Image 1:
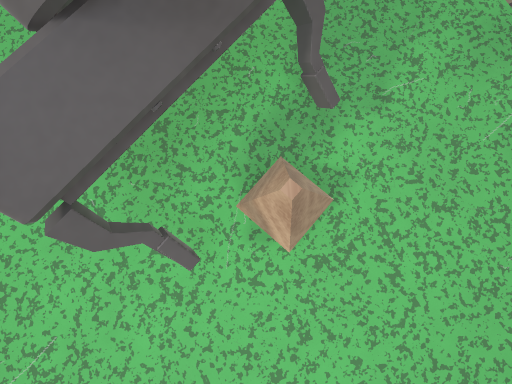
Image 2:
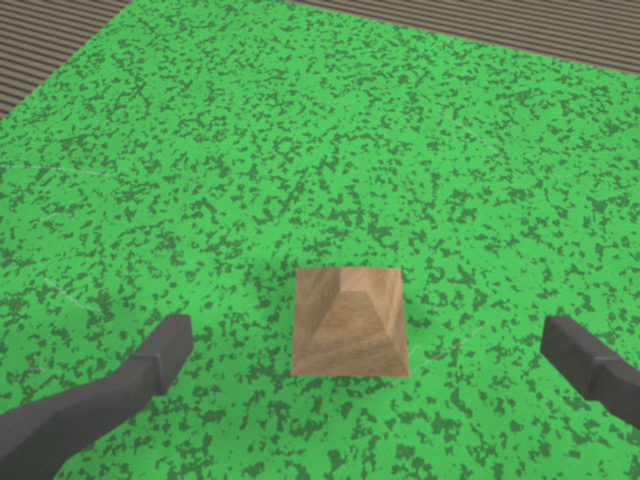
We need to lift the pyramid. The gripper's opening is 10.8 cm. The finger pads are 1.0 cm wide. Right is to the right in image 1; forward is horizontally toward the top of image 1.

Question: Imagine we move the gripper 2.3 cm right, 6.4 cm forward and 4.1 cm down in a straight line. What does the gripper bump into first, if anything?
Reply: The table
